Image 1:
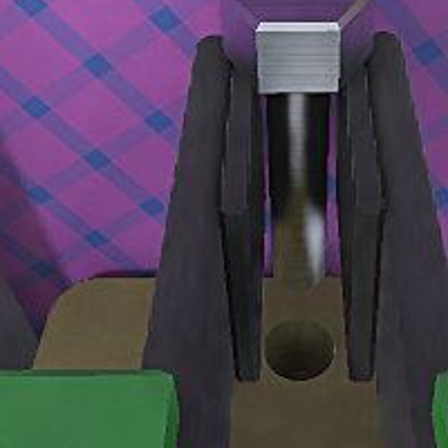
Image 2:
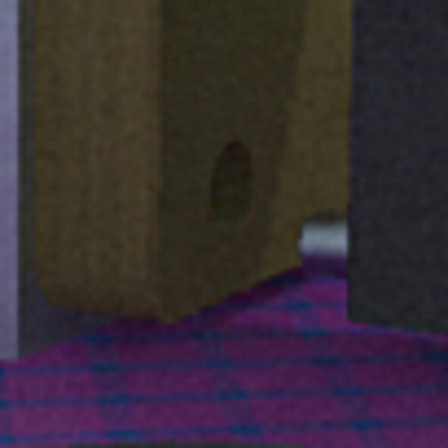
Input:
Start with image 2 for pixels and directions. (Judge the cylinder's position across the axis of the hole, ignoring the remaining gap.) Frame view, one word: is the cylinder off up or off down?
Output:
down
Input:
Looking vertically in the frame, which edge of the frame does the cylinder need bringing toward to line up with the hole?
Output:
The top edge
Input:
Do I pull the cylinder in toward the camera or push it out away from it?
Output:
Pull it in toward the camera, 0.9 mm.
